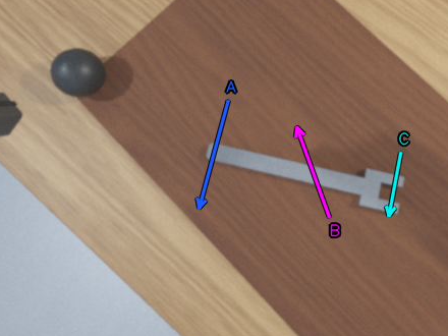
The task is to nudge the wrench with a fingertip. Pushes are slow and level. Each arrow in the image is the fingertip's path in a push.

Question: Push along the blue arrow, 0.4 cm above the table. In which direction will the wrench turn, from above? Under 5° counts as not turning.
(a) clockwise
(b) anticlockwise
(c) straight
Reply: b
